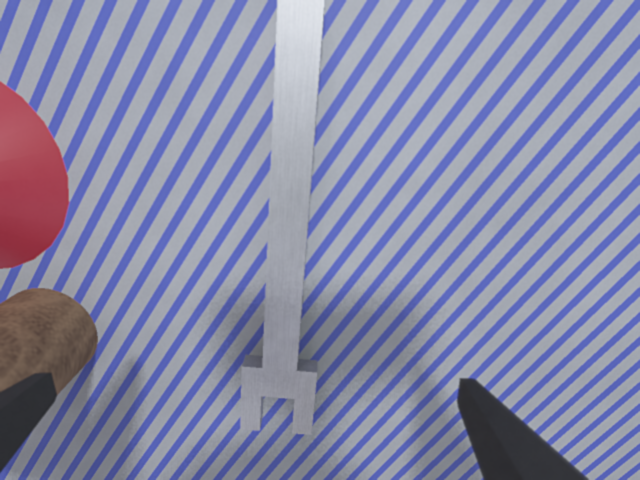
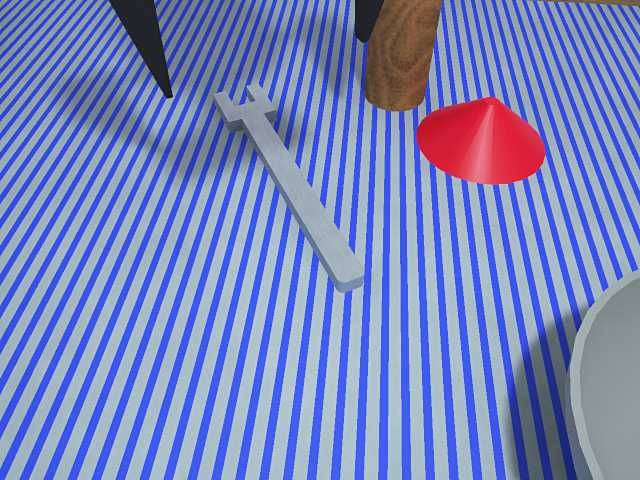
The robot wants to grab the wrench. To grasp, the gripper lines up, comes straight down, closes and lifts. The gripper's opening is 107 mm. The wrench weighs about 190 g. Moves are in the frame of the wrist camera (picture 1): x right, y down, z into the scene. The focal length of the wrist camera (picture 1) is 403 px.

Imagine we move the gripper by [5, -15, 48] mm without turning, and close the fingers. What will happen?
The fingers miss it, and close on air.
